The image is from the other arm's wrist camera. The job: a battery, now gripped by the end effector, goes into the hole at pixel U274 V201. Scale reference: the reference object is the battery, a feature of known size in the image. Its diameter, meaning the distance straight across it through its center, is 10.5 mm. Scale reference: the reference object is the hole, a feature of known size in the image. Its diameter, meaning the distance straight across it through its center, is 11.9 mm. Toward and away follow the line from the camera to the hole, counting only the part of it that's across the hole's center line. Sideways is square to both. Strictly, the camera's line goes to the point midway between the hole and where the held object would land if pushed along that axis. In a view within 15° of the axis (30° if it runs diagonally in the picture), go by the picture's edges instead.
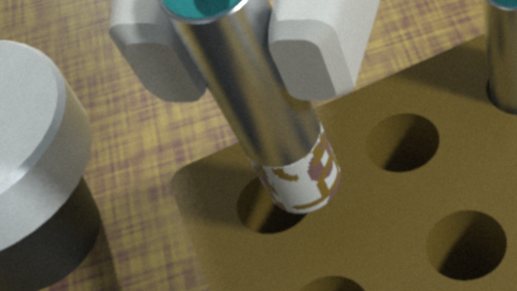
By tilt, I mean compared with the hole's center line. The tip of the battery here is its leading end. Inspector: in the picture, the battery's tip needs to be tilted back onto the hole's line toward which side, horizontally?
Left
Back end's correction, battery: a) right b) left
a
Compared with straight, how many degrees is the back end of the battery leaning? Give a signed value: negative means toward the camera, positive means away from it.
-6°
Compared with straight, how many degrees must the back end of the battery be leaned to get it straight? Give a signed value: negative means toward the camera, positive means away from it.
+6°
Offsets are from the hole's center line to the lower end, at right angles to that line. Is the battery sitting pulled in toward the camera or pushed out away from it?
Pulled in toward the camera, 6.3 mm.
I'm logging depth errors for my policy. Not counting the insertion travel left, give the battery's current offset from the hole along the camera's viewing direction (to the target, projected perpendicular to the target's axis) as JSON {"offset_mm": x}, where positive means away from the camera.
{"offset_mm": -6.3}
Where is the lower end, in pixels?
(304, 181)
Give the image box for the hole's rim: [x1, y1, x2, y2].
[236, 169, 313, 233]
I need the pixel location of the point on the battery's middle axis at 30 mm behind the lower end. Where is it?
(244, 59)
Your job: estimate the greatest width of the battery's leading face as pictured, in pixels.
71 px
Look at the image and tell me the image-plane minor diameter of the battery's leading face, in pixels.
60 px
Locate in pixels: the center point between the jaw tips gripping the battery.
(233, 72)
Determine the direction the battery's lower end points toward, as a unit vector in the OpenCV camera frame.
[0.09, 0.53, 0.85]
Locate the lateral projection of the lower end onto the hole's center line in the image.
(258, 163)
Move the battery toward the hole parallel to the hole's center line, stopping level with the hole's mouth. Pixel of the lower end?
(319, 218)
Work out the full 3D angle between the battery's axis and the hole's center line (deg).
7°
